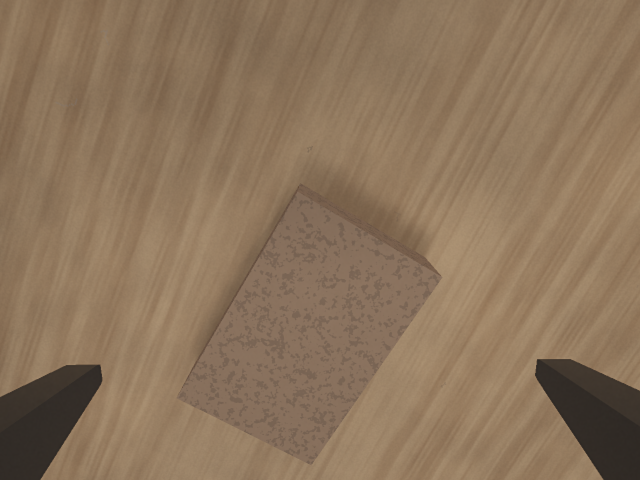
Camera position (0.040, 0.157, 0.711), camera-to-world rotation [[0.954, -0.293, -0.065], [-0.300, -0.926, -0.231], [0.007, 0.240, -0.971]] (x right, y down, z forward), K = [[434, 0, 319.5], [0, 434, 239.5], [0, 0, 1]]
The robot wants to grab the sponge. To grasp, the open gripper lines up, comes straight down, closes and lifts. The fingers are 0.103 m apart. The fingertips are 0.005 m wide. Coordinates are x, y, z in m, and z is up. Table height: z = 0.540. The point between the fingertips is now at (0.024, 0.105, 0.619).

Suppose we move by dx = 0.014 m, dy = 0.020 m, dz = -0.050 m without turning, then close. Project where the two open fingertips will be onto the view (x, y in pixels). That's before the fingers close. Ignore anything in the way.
(187, 230) and (494, 227)

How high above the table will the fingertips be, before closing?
0.029 m

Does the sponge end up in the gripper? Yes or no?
No

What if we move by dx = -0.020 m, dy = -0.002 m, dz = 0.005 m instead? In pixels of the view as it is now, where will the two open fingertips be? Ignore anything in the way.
(14, 416) and (463, 411)

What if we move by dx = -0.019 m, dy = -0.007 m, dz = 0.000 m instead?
(40, 418) and (463, 413)
